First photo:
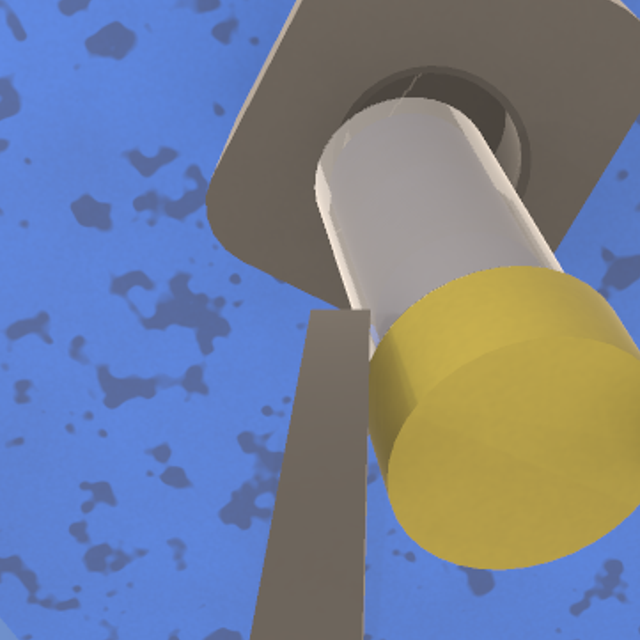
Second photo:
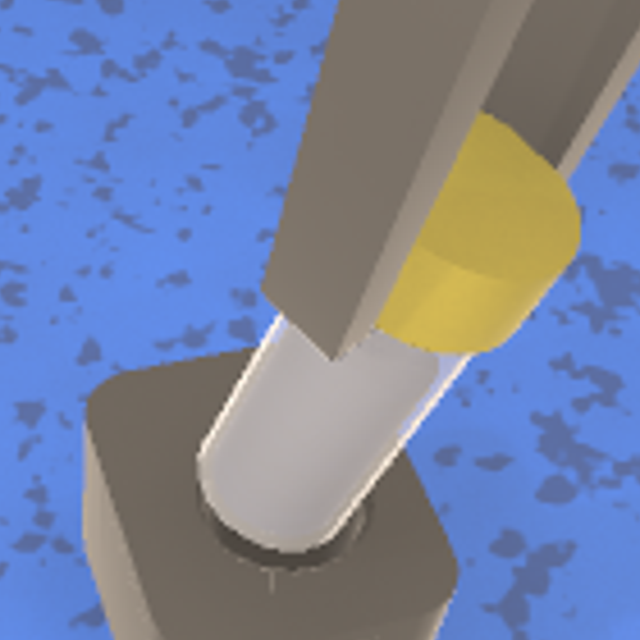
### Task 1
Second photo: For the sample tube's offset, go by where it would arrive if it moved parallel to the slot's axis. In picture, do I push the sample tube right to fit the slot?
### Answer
Yes
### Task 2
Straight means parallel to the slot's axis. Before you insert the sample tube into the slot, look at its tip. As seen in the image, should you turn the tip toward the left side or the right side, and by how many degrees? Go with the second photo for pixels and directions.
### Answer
The right side, 16 degrees
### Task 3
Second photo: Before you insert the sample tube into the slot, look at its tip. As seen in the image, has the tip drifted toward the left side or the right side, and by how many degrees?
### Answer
The left side, 16 degrees
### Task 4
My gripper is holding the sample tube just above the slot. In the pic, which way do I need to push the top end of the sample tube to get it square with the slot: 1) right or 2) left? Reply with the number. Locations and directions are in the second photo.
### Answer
2
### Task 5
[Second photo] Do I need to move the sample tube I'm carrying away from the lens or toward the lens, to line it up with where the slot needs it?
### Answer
I need to move it away from the lens.
